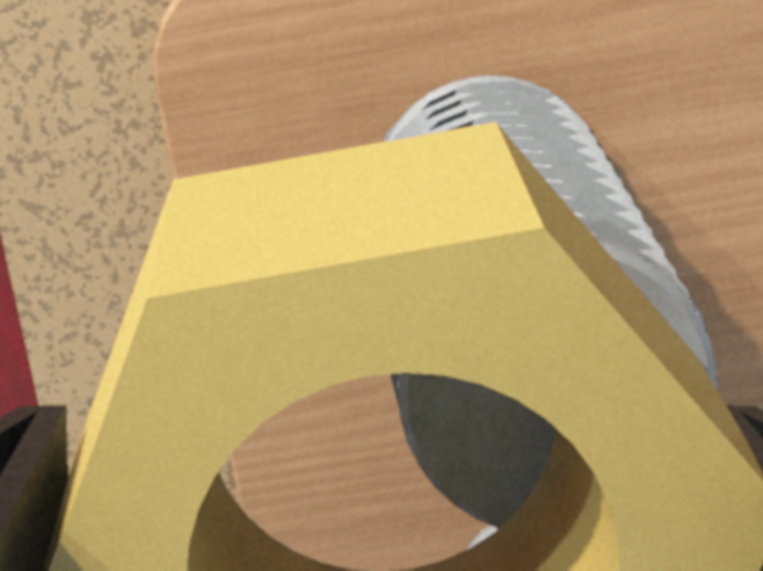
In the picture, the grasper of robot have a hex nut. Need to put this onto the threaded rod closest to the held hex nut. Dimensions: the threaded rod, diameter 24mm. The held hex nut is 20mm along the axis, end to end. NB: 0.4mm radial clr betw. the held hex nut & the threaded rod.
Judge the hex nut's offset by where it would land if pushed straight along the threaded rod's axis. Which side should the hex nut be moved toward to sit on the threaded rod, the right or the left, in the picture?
right

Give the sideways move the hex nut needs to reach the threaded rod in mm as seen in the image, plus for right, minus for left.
+12.4 mm

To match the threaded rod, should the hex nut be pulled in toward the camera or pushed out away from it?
Pushed out

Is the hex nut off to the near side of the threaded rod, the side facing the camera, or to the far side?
near
